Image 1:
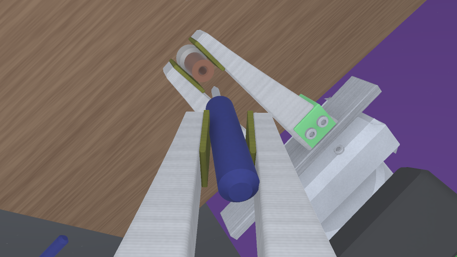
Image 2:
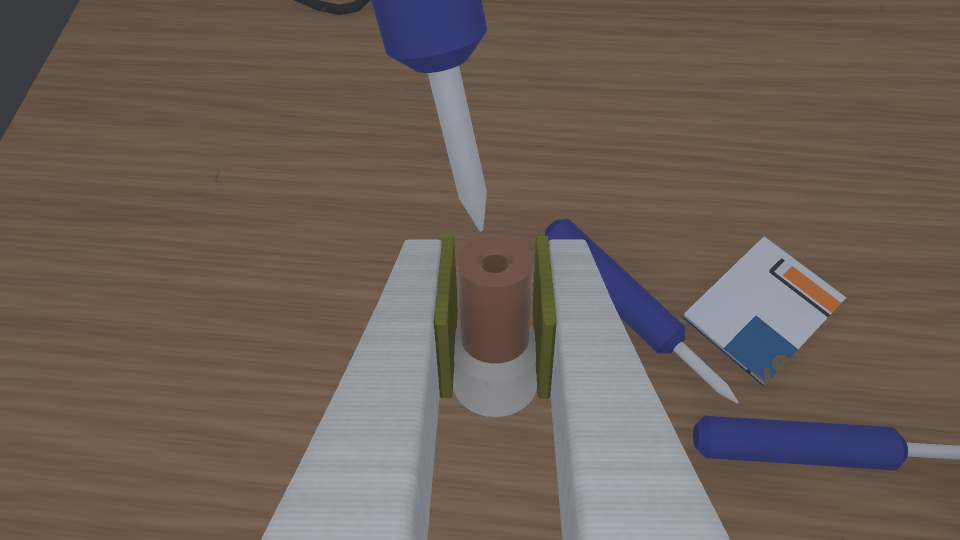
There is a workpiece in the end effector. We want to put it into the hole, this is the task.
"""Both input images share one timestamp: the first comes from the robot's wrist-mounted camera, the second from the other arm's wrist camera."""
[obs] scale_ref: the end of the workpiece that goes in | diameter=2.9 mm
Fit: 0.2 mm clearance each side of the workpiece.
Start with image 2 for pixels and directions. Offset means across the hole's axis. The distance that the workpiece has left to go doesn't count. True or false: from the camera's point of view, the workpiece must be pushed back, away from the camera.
True

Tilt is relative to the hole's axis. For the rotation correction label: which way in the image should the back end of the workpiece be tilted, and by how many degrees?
Right, 11°

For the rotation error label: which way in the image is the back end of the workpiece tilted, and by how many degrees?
Left, 11°

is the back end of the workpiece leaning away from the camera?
yes

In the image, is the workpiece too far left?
Yes
